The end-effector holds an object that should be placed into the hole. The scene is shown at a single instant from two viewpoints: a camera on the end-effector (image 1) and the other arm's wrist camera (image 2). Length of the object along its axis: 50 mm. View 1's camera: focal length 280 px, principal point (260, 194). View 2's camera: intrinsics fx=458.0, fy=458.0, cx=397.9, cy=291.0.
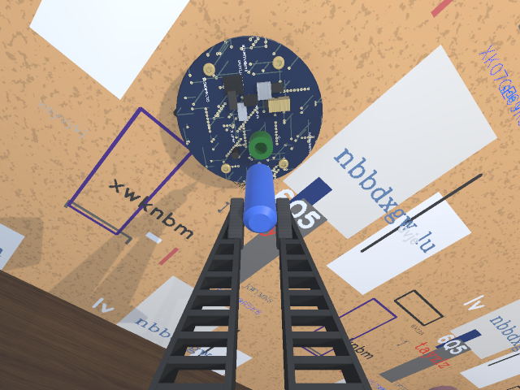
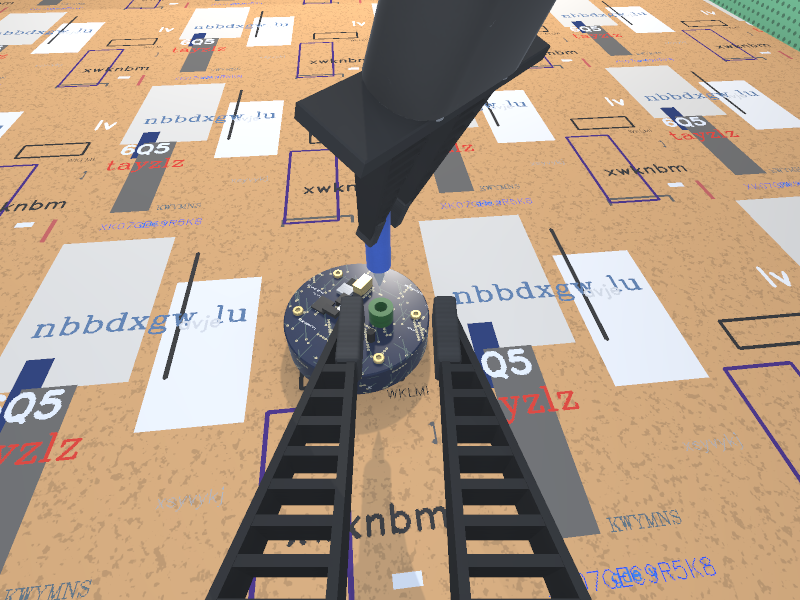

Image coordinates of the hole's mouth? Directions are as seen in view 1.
(260, 148)
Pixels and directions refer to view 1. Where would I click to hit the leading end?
(259, 162)
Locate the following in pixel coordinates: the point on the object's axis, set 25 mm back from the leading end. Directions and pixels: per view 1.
(259, 187)
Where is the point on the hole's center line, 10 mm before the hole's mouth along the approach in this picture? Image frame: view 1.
(260, 155)
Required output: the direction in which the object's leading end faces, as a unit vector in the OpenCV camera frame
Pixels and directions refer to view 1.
[-0.01, -0.51, 0.86]
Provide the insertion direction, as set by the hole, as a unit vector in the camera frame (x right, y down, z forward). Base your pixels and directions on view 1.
[0.00, -0.52, 0.85]
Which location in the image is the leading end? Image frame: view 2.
(379, 285)
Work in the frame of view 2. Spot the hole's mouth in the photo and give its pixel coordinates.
(380, 306)
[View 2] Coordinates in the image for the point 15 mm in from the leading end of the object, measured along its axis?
(378, 264)
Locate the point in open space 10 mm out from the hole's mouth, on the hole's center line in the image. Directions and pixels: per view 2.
(380, 294)
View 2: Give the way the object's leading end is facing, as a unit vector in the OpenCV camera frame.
[0.00, 0.68, 0.73]
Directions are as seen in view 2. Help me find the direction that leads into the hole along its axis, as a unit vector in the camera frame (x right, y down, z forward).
[-0.01, 0.67, 0.74]
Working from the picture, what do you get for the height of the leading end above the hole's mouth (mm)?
17.2
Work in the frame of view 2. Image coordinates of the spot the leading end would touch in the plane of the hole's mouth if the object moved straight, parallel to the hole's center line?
(380, 307)
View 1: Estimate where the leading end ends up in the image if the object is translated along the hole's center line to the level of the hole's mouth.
(259, 149)
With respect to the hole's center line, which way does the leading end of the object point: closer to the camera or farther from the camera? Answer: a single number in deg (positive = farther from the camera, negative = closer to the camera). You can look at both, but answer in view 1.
1
